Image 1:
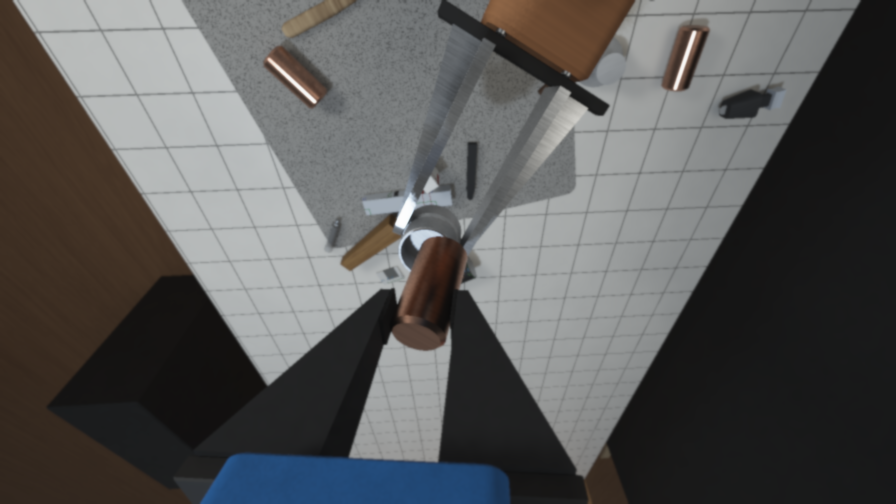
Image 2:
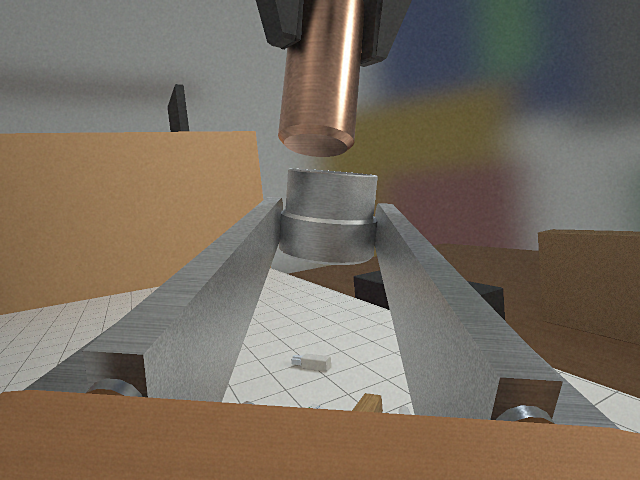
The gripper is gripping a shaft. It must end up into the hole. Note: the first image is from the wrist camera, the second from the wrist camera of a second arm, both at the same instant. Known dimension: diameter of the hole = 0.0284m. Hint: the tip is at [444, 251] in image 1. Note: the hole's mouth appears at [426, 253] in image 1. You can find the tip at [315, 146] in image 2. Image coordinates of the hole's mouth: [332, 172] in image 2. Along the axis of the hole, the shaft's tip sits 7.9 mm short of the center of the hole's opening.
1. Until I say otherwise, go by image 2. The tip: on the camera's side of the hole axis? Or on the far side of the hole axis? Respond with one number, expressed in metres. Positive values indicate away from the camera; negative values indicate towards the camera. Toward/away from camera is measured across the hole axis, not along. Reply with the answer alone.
-0.0102

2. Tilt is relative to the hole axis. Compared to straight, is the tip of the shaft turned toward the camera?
Yes

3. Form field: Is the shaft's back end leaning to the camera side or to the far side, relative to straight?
The back end leans 18° to the far side.

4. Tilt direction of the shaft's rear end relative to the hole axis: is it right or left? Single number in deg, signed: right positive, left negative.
0
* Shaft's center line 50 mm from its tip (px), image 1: [416, 337]
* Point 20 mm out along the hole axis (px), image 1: [421, 274]
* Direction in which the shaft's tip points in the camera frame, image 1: [0.21, -0.70, 0.68]
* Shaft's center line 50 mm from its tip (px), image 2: [328, 3]
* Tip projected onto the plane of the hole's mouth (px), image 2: [313, 171]
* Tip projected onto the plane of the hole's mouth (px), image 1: [445, 244]

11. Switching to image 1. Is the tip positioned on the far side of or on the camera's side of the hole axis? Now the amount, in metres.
Camera's side, 0.0085 m

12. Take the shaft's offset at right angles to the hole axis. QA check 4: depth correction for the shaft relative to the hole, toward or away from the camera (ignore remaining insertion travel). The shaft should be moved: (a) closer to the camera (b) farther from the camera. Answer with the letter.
b
